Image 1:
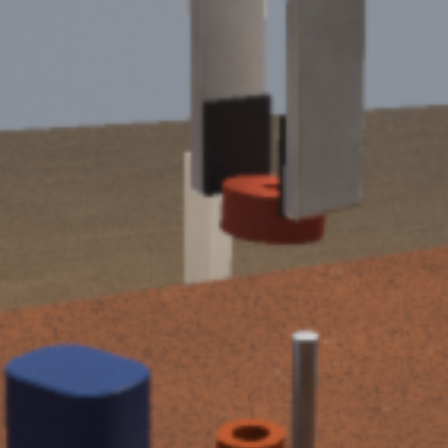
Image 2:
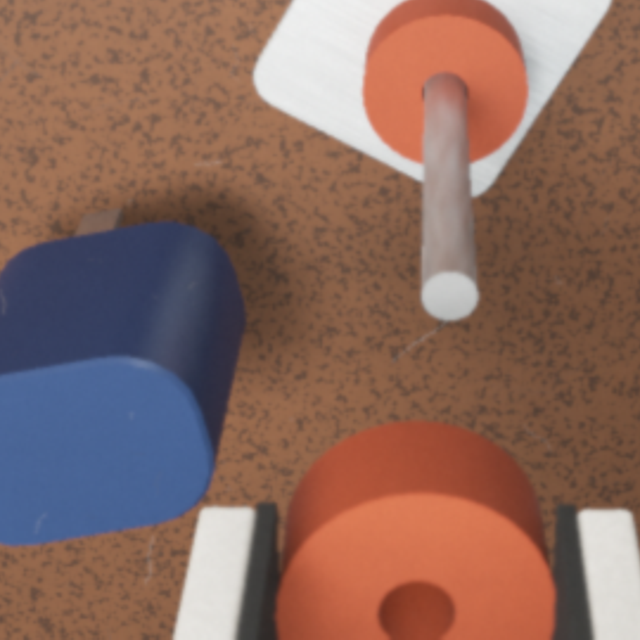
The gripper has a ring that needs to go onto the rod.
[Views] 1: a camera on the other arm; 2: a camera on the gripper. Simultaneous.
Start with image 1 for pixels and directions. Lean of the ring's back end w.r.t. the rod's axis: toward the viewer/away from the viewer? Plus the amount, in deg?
1° away

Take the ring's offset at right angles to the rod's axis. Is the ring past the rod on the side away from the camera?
No

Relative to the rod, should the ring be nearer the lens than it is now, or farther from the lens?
Farther

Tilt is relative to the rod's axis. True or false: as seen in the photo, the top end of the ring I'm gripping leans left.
False

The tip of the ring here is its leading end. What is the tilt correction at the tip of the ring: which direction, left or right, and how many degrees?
Right, 4°
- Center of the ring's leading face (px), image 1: (271, 231)
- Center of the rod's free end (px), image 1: (305, 336)
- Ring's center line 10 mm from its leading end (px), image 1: (275, 190)
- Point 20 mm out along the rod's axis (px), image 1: (307, 257)
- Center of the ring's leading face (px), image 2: (413, 531)
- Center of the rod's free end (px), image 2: (449, 296)
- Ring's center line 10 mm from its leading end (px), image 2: (416, 606)
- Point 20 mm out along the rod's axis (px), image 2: (452, 409)
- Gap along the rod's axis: 27 mm
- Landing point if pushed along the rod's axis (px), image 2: (416, 361)
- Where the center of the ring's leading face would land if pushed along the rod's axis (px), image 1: (269, 340)
